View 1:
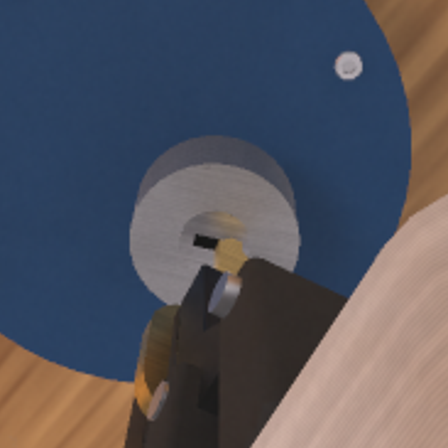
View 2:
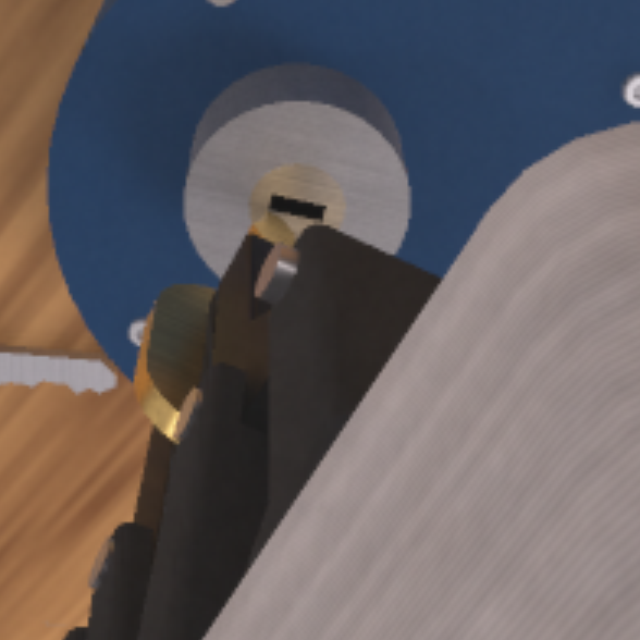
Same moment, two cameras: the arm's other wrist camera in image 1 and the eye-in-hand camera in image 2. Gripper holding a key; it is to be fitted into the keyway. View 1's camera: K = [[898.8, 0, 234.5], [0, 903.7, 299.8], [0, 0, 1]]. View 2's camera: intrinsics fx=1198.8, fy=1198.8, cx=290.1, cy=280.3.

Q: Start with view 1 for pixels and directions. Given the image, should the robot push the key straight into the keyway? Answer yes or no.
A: No. Swing the key's tail end 2 degrees towards the camera, pivoting on its leading end. Turn it 13 degrees counterclockwise, as seen from its tail end. Move the key 4 mm left and 1 mm away from the camera. Then push it straight in.
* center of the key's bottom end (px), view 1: (235, 244)
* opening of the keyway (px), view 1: (214, 244)
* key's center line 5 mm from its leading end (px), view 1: (234, 258)
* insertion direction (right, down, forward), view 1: [0.00, -0.50, 0.87]
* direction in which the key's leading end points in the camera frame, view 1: [0.01, -0.53, 0.85]
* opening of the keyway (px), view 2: (297, 207)
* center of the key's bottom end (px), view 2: (269, 219)
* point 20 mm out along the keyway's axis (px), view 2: (297, 283)
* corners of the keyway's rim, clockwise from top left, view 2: (272, 193), (326, 205), (321, 221), (267, 209)
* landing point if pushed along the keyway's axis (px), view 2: (269, 213)
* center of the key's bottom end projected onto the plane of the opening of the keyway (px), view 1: (235, 240)
